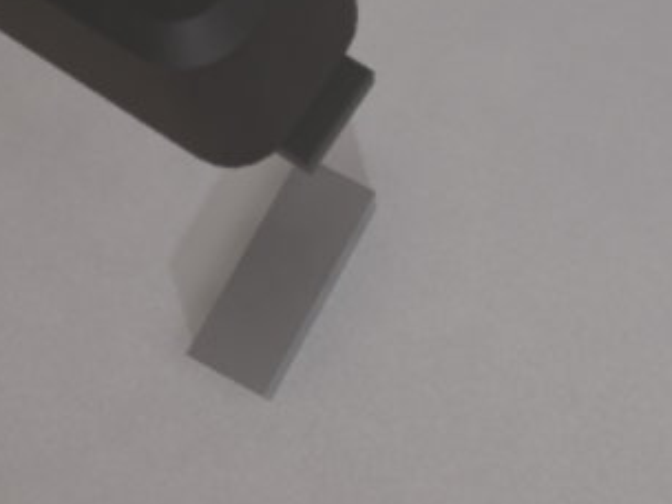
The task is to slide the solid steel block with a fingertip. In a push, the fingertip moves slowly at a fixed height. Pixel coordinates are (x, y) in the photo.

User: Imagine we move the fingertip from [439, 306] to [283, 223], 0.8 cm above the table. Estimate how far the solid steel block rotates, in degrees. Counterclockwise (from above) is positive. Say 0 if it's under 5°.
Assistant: 50
